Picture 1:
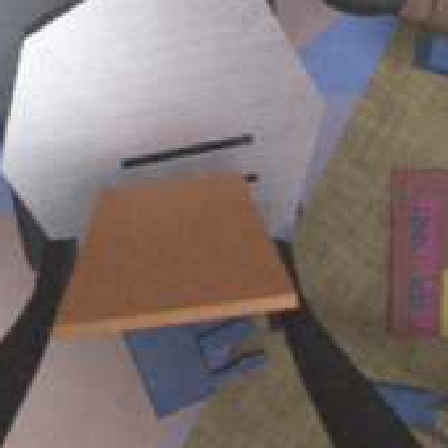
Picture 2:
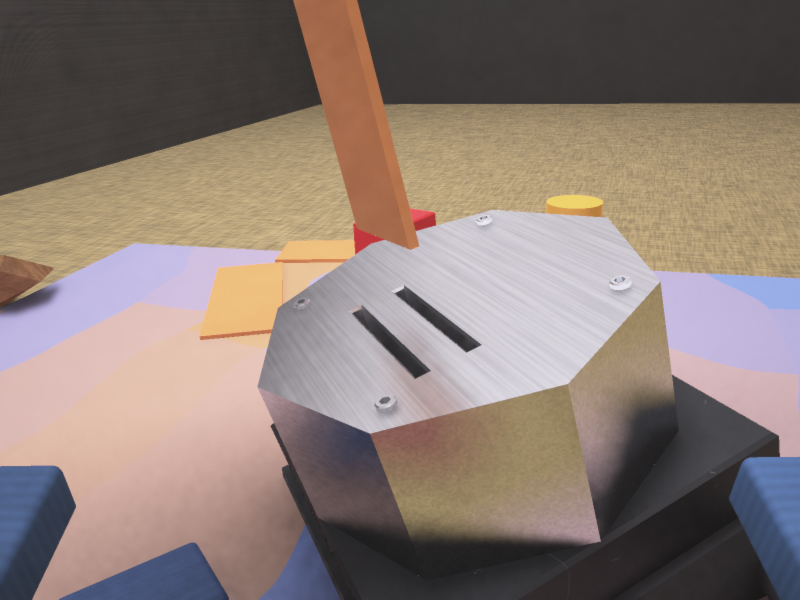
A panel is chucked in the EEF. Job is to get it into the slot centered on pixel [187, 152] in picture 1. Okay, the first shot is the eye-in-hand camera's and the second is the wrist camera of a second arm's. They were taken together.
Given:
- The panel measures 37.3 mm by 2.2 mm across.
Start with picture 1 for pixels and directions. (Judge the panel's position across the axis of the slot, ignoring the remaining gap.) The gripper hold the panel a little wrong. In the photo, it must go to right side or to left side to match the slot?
Right side

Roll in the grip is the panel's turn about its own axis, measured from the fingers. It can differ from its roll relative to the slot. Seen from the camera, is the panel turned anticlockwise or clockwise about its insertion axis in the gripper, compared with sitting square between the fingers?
Anticlockwise

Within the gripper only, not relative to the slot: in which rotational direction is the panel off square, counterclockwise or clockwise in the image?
Counterclockwise

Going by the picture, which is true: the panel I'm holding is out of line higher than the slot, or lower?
lower

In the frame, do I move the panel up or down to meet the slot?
up

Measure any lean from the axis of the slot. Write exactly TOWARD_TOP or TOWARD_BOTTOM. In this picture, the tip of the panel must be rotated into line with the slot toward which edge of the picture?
TOWARD_TOP

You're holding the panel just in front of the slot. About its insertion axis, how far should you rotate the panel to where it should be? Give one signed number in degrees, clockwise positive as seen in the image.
-2°

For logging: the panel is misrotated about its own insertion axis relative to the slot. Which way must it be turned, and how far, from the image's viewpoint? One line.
counterclockwise 2 degrees

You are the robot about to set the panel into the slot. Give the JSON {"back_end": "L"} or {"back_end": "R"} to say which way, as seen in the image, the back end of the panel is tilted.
{"back_end": "L"}

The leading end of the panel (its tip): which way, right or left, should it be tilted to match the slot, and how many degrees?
Left, 9°

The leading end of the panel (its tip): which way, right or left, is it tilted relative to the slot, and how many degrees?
Right, 9°
